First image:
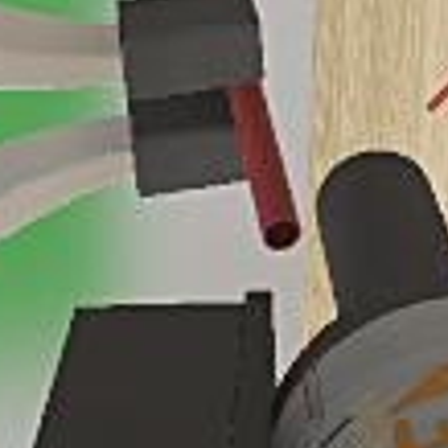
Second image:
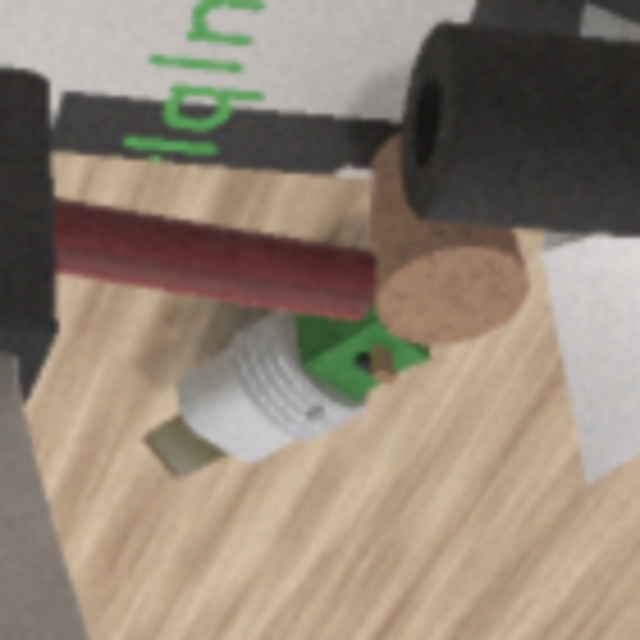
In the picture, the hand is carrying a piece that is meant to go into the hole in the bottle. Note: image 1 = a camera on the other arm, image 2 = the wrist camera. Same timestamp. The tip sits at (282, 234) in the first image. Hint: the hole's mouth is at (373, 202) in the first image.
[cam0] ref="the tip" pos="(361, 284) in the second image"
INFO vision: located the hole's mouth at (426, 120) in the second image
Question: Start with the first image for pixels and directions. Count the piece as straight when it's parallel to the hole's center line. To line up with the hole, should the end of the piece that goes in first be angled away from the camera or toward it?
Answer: toward
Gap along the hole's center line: 4 mm

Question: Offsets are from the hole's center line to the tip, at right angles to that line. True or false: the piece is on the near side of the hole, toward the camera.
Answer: False

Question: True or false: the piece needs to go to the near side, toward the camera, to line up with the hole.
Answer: True

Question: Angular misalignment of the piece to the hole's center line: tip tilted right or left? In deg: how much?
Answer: 2° right

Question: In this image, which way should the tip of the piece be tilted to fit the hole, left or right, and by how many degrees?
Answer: Left, 2 degrees
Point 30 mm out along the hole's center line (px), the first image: (335, 79)
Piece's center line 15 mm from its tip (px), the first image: (260, 147)
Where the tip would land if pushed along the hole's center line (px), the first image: (285, 253)
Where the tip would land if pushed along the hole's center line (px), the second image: (417, 289)

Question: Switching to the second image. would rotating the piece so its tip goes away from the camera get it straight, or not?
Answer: no

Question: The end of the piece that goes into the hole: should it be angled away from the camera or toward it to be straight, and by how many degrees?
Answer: Toward the camera, 11°

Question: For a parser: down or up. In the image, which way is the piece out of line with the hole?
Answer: down
